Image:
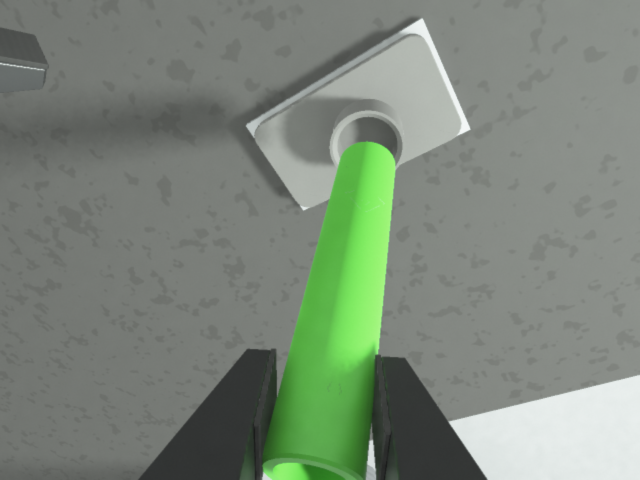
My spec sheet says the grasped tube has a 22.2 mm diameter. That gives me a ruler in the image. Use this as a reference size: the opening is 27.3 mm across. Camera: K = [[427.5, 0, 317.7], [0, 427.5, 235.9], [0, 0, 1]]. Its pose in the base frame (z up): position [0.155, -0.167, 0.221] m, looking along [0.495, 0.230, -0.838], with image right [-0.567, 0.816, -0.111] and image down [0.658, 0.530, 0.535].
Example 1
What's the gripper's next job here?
Swing the grasped tube's back end 4° right and 11° closer to the camera, pivoting on its tip. Shift the grasped tube 2.2 mm farther from the camera. Then slide it straight in.
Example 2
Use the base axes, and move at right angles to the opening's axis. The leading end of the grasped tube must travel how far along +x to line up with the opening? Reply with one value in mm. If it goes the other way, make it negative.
+1.9
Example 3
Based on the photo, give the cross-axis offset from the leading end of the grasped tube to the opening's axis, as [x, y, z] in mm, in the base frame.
[1.9, 1.1, 0.0]
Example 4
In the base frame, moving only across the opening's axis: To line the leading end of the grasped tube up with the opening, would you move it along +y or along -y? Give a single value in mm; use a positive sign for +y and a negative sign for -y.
+1.1
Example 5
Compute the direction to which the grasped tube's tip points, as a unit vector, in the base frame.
[-0.19, -0.05, -0.98]
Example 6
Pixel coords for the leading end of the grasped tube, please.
[366, 166]
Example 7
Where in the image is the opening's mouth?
[367, 148]
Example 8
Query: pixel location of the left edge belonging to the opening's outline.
[336, 147]
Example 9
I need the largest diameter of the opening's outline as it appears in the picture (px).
61
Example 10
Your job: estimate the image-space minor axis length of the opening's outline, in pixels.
57
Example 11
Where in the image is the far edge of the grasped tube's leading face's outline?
[366, 188]
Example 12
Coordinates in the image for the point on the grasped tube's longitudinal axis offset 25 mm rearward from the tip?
[359, 205]
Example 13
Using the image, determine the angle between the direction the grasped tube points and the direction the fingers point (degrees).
22
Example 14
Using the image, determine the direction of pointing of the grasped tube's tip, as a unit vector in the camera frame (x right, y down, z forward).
[0.18, -0.68, 0.71]
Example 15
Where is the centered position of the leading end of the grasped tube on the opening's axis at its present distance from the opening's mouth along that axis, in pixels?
[366, 171]
